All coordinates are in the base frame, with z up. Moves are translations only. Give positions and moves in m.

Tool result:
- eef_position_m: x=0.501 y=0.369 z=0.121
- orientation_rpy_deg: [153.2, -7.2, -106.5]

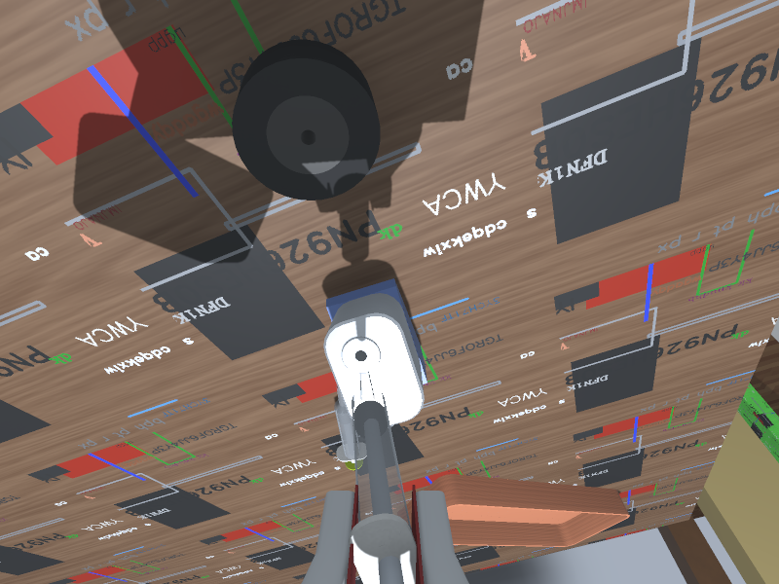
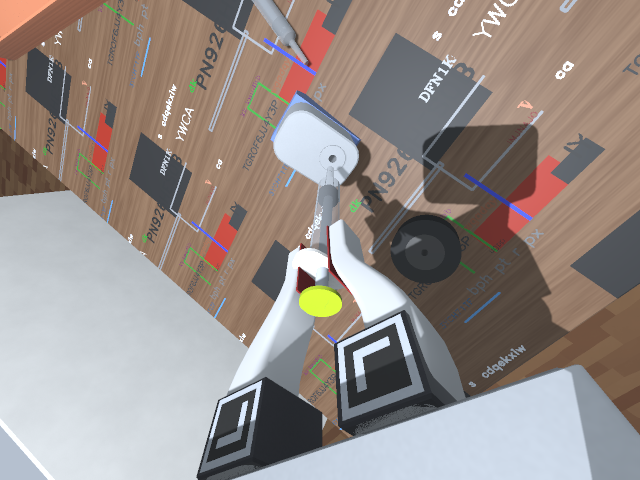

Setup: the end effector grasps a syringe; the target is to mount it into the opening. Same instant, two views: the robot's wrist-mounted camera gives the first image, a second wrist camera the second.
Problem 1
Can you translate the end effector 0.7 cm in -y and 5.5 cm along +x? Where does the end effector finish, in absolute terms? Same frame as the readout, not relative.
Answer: x=0.556 y=0.362 z=0.121
